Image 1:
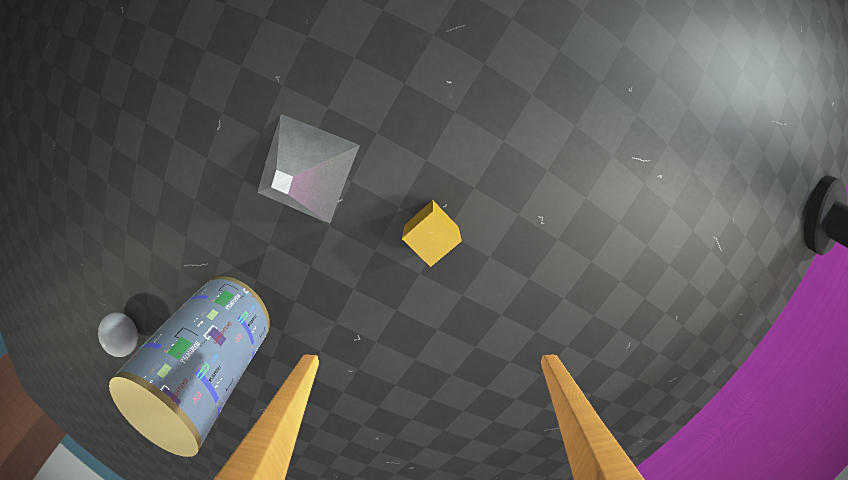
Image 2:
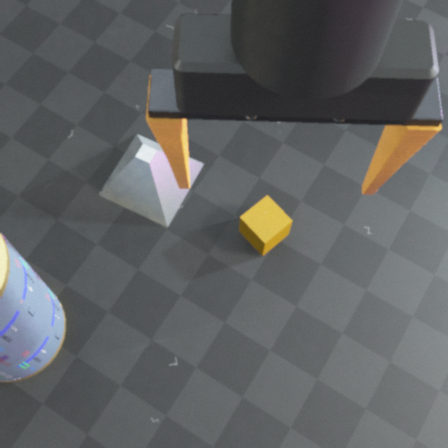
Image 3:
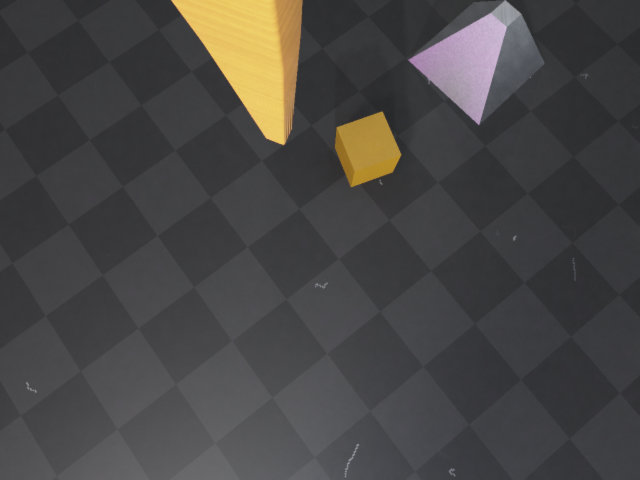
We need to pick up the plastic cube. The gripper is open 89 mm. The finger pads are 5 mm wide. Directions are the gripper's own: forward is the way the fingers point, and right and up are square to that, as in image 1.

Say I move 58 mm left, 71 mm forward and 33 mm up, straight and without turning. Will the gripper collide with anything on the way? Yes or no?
No

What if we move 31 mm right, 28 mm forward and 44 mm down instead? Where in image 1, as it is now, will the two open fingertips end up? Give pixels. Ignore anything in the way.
(404, 389) and (567, 382)

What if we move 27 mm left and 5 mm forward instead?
(263, 346) and (474, 354)
